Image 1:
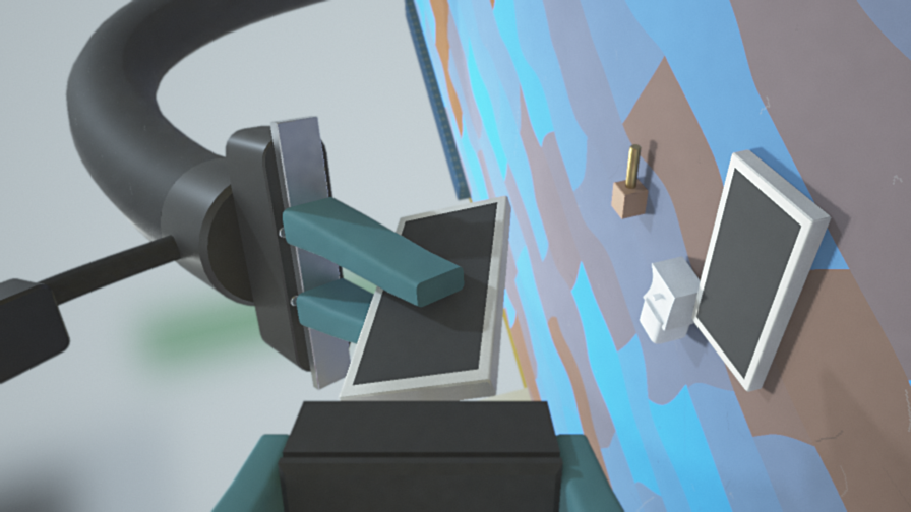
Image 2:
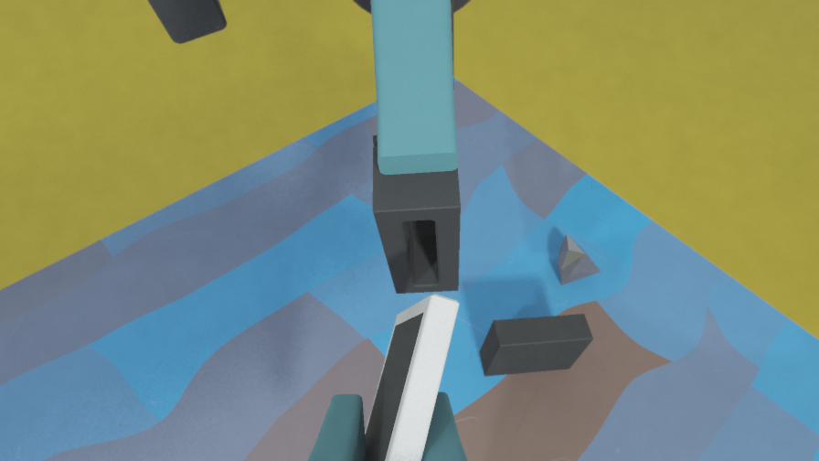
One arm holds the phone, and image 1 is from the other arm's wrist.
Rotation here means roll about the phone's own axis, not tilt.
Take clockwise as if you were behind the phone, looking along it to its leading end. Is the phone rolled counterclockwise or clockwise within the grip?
Clockwise
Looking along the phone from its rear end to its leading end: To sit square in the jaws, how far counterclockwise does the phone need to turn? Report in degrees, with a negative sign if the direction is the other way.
13
